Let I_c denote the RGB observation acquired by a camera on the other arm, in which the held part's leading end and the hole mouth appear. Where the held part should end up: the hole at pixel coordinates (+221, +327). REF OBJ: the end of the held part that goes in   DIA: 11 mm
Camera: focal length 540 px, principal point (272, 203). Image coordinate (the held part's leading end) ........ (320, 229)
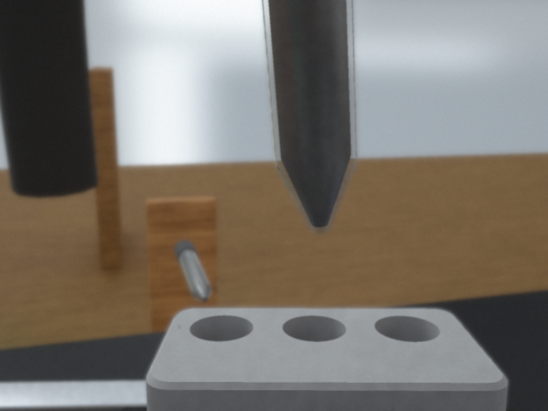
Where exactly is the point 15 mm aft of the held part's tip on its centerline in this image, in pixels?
(314, 123)

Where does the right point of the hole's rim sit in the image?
(253, 327)

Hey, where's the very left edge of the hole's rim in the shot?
(189, 327)

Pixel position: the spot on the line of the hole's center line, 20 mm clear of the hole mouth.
(219, 222)

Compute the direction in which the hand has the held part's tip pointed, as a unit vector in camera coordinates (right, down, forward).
[0.08, 0.93, 0.36]

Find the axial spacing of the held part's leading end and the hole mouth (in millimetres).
23.7

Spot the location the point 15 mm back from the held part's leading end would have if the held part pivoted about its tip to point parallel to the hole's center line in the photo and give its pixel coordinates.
(321, 120)

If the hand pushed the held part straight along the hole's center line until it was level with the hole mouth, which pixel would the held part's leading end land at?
(317, 384)

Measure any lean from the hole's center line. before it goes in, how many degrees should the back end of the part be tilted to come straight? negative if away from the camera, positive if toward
-11°

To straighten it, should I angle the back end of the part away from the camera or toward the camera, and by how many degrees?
Away from the camera, 11 degrees

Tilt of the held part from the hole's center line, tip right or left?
right

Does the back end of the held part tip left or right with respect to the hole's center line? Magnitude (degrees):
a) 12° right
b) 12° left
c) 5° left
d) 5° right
c

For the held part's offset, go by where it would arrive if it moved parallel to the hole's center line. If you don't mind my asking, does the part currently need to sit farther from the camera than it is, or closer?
farther
